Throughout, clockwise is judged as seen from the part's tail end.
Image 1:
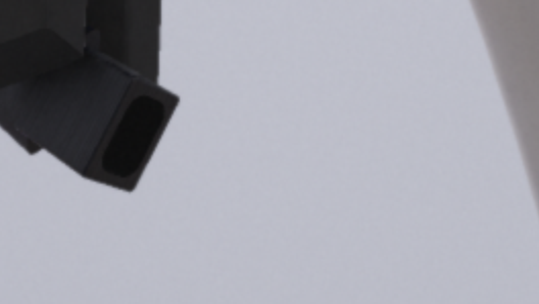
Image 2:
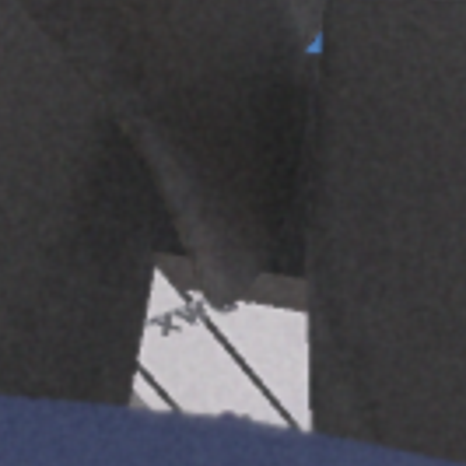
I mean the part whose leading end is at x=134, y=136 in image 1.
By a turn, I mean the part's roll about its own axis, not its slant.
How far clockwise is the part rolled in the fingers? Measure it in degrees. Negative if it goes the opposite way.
10

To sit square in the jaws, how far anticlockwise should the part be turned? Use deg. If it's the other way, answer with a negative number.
10
